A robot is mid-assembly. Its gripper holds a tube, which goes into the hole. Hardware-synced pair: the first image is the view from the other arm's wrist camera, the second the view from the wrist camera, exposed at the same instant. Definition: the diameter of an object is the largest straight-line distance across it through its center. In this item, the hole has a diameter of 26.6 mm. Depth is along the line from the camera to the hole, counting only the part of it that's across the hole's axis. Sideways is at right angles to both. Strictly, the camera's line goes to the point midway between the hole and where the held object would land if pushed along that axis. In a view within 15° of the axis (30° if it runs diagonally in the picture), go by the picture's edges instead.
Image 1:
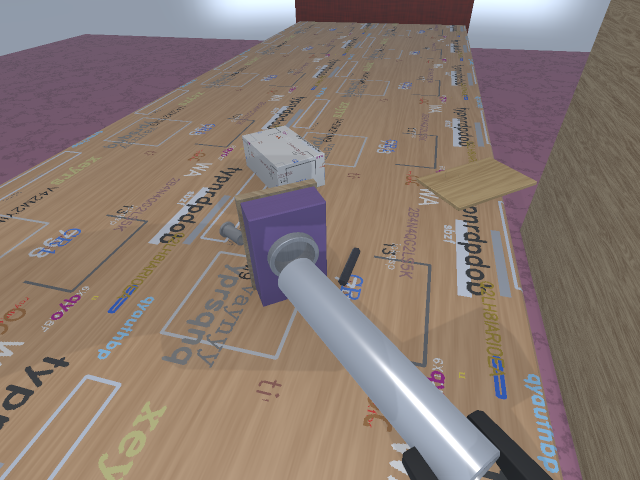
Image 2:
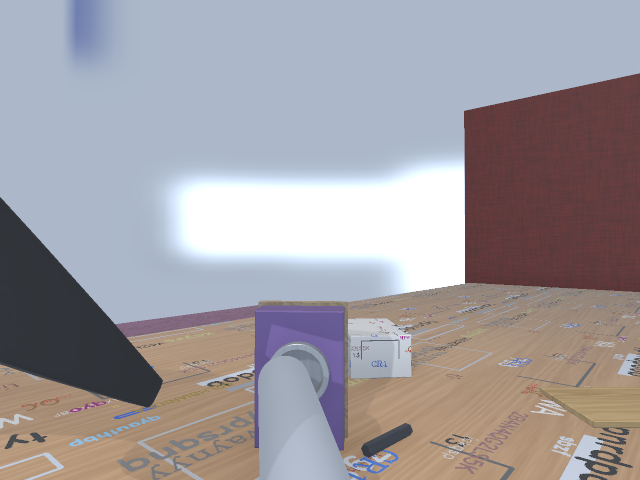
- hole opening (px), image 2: (297, 375)
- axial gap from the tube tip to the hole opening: 16 mm
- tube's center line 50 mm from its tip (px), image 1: (348, 333)
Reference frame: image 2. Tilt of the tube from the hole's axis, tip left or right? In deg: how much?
left, 11°
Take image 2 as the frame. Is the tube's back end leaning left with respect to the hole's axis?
no
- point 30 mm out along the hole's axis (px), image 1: (312, 291)
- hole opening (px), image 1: (295, 258)
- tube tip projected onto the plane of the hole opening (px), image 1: (287, 258)
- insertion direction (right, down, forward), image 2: [0.06, 0.02, 1.00]
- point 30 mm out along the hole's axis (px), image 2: (289, 395)
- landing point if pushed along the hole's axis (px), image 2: (288, 371)
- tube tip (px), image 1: (296, 275)
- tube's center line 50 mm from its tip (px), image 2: (292, 425)
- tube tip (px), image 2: (283, 381)
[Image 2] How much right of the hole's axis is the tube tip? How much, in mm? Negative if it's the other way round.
-5
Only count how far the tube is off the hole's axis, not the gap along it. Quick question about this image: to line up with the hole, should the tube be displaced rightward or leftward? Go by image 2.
It should be displaced rightward.
